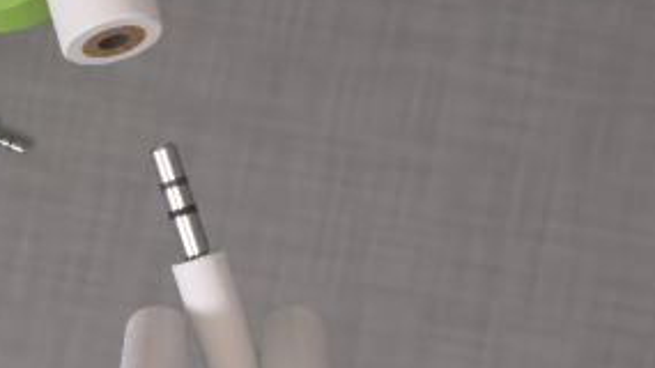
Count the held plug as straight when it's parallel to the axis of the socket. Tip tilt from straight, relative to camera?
17° toward the camera.
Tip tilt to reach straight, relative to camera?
17° away from the camera.
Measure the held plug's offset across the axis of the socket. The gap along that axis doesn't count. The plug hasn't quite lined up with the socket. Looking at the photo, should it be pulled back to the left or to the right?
It should be pulled back to the left.
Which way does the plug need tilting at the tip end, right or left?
Right
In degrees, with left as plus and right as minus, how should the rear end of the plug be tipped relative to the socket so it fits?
+2°
